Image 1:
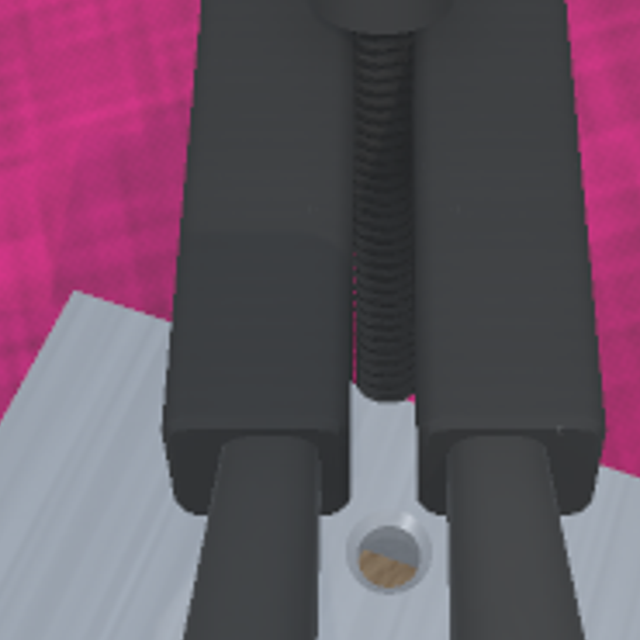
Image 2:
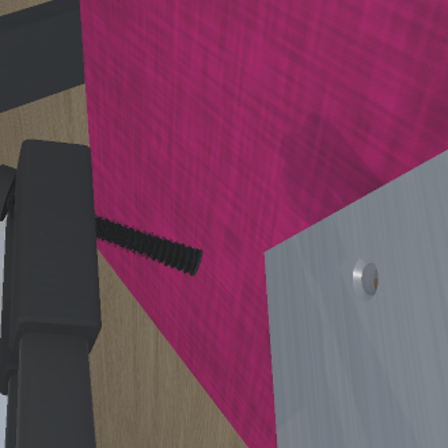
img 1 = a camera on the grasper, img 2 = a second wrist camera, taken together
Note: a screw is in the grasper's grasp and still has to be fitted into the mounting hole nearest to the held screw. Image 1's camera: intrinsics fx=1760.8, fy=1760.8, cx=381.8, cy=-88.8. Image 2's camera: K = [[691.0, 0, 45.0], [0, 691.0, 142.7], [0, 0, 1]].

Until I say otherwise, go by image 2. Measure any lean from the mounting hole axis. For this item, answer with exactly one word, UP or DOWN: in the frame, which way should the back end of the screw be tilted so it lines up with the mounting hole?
DOWN
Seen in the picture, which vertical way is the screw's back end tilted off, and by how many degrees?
Up, 14°
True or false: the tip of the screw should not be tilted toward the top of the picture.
False
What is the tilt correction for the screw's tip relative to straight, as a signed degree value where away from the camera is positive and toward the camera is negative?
+11°
